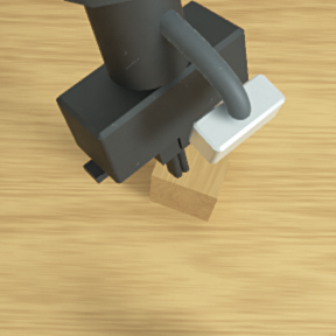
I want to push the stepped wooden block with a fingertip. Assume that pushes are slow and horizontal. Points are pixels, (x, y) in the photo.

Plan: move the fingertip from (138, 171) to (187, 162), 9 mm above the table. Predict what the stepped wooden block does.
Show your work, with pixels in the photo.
In the photo, it goes mostly right.
The center of mass is at (190, 174). Projected to the push's height, it's at (188, 181).
The push's line passes above the center of mass.
Pushing right, above the center of mass, turns it clockwise.
Answer: It slides, and turns clockwise by about 35° (seen from above).
